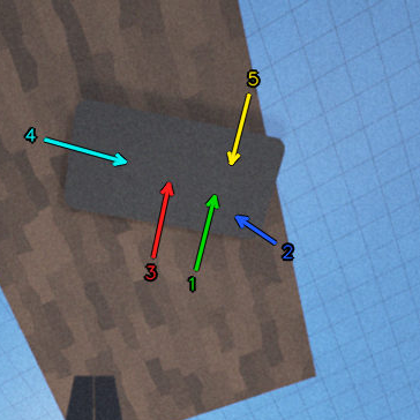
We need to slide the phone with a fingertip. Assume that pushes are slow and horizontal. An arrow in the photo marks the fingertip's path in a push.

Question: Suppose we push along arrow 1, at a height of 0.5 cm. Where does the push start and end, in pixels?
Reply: From (196, 269) to (214, 196)

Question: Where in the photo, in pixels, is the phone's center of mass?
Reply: (172, 174)

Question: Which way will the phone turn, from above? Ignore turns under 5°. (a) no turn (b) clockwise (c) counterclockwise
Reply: c
